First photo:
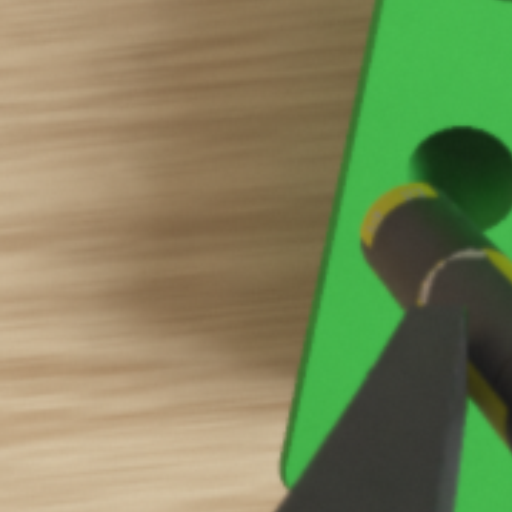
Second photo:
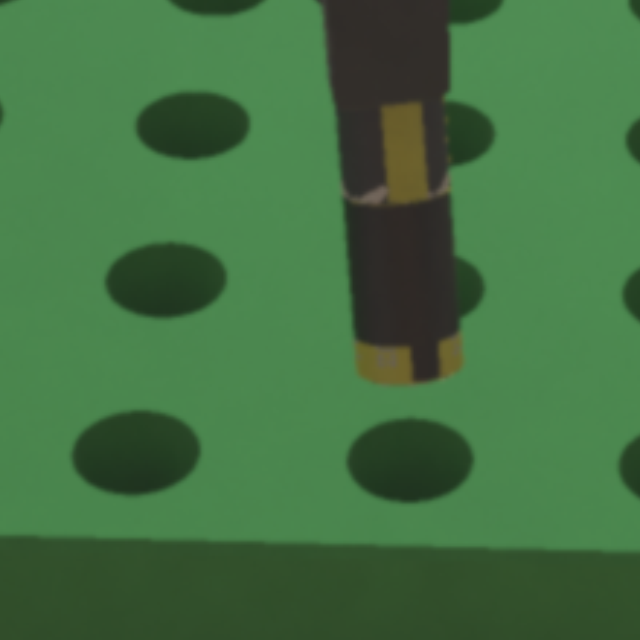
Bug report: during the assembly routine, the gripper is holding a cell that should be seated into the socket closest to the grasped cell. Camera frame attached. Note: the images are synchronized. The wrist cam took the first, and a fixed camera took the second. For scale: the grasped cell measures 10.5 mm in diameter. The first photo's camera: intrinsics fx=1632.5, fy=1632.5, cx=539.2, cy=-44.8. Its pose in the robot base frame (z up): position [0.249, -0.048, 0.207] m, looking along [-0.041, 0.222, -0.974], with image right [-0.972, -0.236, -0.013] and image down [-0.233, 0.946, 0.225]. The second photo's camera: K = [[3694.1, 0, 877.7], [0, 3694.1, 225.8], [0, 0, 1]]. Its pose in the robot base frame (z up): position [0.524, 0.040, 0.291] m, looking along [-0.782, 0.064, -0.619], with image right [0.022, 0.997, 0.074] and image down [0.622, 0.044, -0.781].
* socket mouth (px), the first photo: [462, 180]
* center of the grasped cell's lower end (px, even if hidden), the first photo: [408, 231]
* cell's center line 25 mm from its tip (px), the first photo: [497, 333]
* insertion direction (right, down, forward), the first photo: [0.01, -0.22, 0.97]
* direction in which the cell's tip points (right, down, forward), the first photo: [-0.38, -0.20, 0.90]
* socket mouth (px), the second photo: [410, 459]
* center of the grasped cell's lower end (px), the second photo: [410, 370]
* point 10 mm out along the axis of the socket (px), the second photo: [409, 385]
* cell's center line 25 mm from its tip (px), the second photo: [391, 123]
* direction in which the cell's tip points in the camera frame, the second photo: [0.04, 0.96, 0.28]
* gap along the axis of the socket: 0.0159 m
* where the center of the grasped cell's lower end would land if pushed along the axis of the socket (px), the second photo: [411, 490]
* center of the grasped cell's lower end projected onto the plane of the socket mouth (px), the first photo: [422, 175]

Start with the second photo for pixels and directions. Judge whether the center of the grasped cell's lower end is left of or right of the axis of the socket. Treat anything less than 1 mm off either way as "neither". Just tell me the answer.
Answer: neither

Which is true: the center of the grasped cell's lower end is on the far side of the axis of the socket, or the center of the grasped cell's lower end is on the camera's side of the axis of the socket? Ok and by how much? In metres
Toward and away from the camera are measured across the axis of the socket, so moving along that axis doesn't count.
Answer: camera's side, 0.0045 m

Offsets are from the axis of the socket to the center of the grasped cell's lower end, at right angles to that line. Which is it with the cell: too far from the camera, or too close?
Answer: Too close to the camera, 4.5 mm.

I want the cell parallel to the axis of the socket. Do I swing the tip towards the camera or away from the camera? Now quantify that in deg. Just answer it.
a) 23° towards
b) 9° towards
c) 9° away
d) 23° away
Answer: d

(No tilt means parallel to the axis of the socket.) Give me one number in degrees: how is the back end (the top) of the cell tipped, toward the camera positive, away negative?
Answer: -23°
